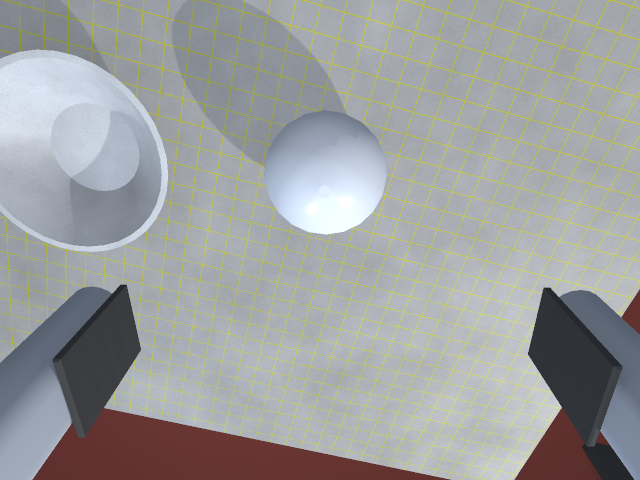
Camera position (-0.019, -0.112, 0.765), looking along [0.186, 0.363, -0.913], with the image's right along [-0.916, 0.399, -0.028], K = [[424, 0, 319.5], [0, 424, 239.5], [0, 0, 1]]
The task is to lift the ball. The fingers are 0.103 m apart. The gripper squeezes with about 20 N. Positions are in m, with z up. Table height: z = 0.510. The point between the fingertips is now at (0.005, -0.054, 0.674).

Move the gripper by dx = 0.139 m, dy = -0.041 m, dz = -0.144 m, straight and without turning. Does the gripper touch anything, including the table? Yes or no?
Yes

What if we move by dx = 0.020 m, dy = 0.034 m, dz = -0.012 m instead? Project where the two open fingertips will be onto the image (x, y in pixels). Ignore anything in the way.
(158, 397) and (478, 402)

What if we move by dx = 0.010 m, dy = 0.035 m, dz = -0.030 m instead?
(201, 352) and (491, 356)

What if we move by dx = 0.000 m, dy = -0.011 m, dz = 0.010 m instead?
(90, 304) and (542, 307)

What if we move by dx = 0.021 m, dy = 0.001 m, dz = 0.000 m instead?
(72, 344) and (456, 349)
